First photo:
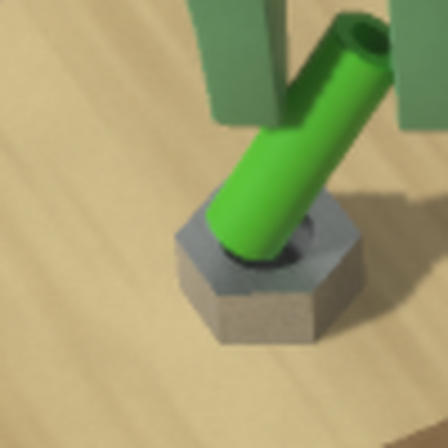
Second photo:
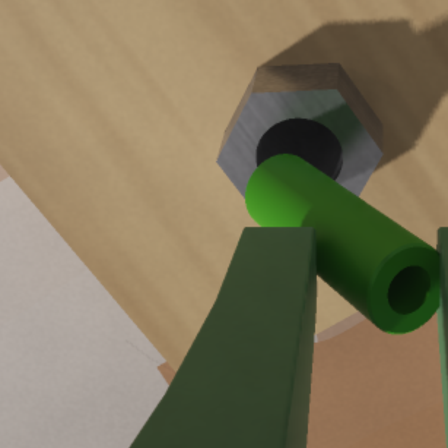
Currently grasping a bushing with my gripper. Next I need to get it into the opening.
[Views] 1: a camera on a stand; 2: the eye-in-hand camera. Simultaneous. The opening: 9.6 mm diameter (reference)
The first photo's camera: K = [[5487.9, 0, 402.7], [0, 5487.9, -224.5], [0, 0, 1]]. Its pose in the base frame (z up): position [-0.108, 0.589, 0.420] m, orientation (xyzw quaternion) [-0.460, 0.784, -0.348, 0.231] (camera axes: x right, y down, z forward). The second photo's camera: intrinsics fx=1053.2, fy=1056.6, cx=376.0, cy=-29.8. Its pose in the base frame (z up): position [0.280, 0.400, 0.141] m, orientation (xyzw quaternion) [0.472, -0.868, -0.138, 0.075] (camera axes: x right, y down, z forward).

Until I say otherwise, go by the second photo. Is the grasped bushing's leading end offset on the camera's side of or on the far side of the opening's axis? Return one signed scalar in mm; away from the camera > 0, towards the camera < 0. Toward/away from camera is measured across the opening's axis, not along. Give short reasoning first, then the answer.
The second photo: tip at (280, 191), opening at (299, 157)
The first photo: tip at (244, 229), opening at (267, 235)
Let g be the gap along the axis, d the offset away from the second photo's camera, and s the offset to the right in the second photo
s ≈ -1.5 mm
In the second photo it looks 3.8 mm out along the axis: 0.48 g + 0.88 d + 0.01 s = 3.8
In the first photo it looks 0.8 mm out along the axis: 0.7 g - 0.67 d - 0.23 s = 0.8
Solving: g = 3.2 mm, d = 2.6 mm
Answer: +2.6
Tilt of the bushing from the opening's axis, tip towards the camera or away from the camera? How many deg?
away, 14 deg
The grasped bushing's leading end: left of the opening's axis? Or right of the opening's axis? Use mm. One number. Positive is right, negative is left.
-1.5
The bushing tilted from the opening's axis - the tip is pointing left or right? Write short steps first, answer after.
Tip at (280, 191)
20 mm back along its center line: (372, 261)
If it were straight, that would be at (261, 305)
The difference has a component of 104.0 px right
At about 11.04 px/mm, that's 104.0 / 11.04 = 9.4 mm
Its tail end leans asin(9.4 / 20) = 28° that way, so its tip points left
Answer: left
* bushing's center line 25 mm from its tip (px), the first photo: (364, 49)
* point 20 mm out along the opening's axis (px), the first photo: (255, 87)
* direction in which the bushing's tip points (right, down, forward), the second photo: [-0.50, -0.14, 0.85]
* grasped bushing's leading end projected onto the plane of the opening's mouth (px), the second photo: (282, 176)
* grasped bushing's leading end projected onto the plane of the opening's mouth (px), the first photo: (246, 251)
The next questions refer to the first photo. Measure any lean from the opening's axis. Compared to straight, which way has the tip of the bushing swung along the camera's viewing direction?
Toward the camera
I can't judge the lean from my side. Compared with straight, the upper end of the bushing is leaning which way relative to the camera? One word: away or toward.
away
